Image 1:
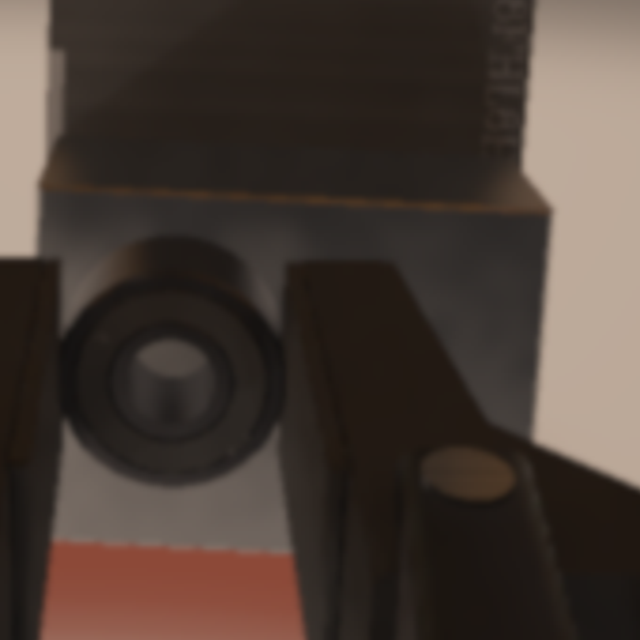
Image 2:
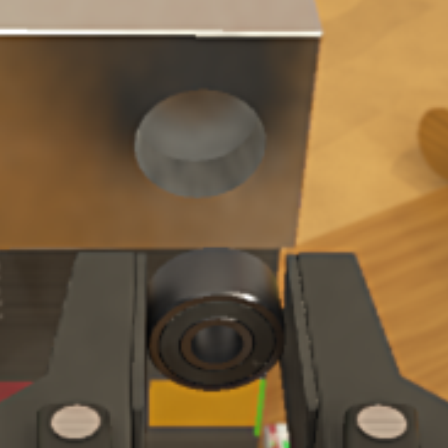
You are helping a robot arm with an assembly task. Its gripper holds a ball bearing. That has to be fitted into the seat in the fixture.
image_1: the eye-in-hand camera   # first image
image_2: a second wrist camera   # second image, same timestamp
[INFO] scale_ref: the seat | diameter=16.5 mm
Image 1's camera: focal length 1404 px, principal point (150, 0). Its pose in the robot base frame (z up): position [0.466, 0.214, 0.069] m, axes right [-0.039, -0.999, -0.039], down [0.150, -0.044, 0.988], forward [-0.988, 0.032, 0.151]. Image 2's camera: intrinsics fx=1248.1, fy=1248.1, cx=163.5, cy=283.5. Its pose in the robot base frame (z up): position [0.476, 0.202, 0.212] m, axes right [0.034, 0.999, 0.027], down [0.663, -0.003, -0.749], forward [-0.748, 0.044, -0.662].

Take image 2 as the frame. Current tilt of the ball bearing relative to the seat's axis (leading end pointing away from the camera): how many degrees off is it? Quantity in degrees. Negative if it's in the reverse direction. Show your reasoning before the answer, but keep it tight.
If it were straight, the ball bearing would be seen about 42° from end-on
It's seen about 42° from end-on
Its rear end leans 42 - 42 = 0°
Answer: 0

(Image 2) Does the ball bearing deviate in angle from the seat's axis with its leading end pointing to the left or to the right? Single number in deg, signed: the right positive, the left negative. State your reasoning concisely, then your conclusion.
Leading end at (212, 298)
10 mm back along its center line: (218, 356)
If it were straight, that would be at (218, 356)
The difference has a component of 0.0 px to the right
At about 8.67 px/mm, that's 0.0 / 8.67 = 0.0 mm
Its rear end leans asin(0.0 / 10) = 0° that way
Answer: 0

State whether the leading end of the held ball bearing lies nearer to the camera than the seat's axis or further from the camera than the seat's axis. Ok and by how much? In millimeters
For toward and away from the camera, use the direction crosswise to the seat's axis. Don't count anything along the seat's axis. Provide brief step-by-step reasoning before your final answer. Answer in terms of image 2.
Image 2: leading end at (212, 298), seat at (200, 145)
Image 1: leading end at (173, 338), seat at (184, 380)
Let g be the gap along the axis, d the offset away from image 2's camera, and s the offset to the right in image 2
s ≈ -0.3 mm
In image 2 it looks 18.5 mm out along the axis: 0.58 g + 0.82 d = 18.5
In image 1 it looks -3.1 mm out along the axis: 0.4 g - 0.91 d + 0.1 s = -3.1
Solving: g = 16.7 mm, d = 10.7 mm
Answer: Further, 10.7 mm
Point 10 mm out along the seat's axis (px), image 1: (182, 431)
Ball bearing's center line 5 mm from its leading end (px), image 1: (171, 364)
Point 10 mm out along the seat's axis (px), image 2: (205, 194)
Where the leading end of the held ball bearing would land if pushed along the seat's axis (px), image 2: (204, 212)
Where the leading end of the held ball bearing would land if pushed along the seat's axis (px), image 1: (177, 263)
